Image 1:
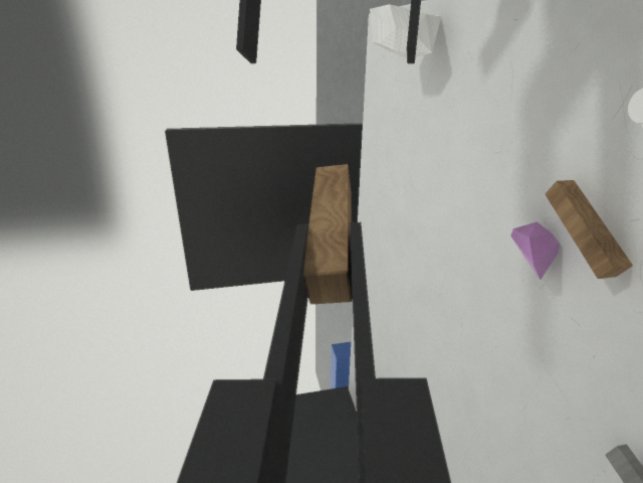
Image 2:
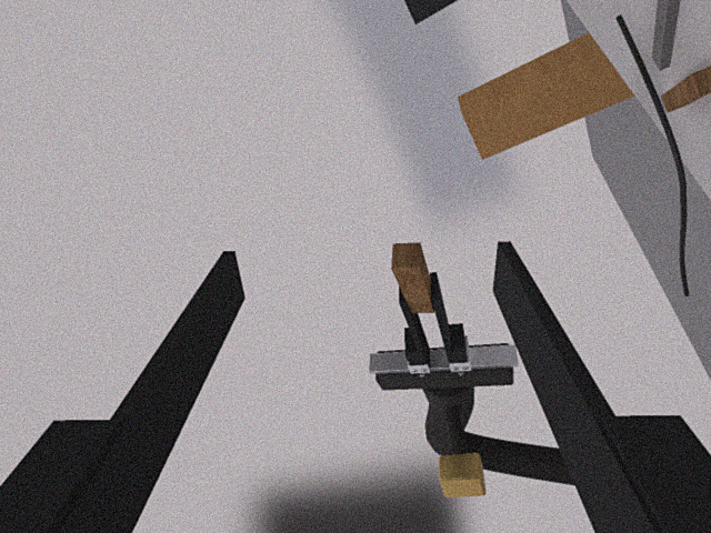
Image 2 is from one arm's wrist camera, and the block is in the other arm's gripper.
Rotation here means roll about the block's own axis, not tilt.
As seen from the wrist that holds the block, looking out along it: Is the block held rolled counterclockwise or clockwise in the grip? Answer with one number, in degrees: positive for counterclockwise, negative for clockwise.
+5
